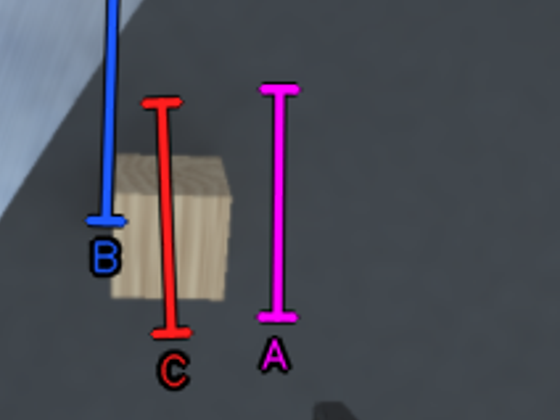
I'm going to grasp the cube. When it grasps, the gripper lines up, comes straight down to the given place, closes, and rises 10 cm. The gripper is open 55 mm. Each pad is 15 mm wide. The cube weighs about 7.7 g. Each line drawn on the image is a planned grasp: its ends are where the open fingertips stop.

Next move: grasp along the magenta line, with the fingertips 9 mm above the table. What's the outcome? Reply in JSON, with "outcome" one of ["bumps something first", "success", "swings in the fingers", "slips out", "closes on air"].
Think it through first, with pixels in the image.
Open fingertips: [279, 89] and [277, 317]
Way in: clear.
Between the pads: nothing. They close 5 mm to the side of it.
Answer: {"outcome": "closes on air"}
